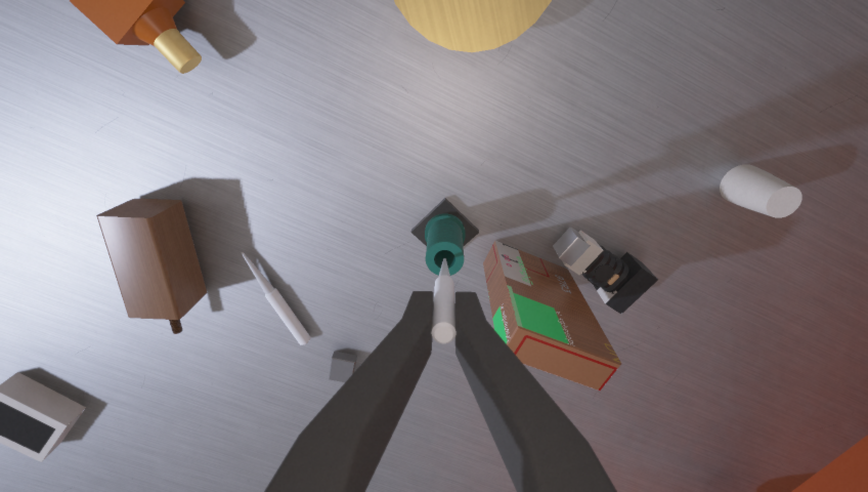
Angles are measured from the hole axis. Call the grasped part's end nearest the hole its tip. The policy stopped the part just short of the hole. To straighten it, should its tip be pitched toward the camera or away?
Its tip should be pitched toward the camera.
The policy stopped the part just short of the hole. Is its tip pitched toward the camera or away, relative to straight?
Its tip is pitched away from the camera.
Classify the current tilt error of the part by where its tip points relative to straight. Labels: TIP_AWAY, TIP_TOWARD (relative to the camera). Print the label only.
TIP_AWAY
